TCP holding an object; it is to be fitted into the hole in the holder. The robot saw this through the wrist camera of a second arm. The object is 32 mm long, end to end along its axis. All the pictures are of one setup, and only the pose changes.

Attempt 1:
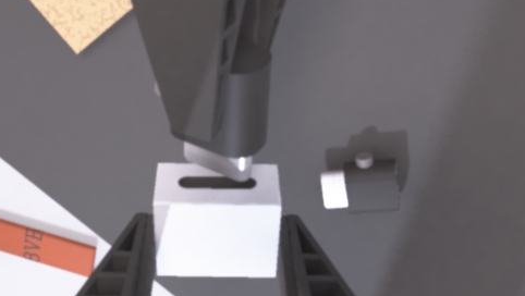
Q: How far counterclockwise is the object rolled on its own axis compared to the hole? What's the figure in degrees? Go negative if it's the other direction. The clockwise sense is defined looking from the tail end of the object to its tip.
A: -31.9
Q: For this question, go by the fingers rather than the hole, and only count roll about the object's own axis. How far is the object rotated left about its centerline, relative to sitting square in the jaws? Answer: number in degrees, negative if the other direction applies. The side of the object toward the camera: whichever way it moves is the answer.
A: +6.2

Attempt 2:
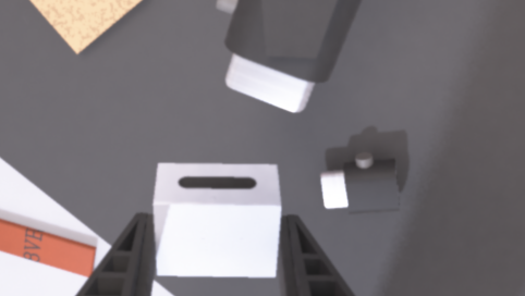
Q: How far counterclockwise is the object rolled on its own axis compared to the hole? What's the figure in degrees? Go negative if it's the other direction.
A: -15.4
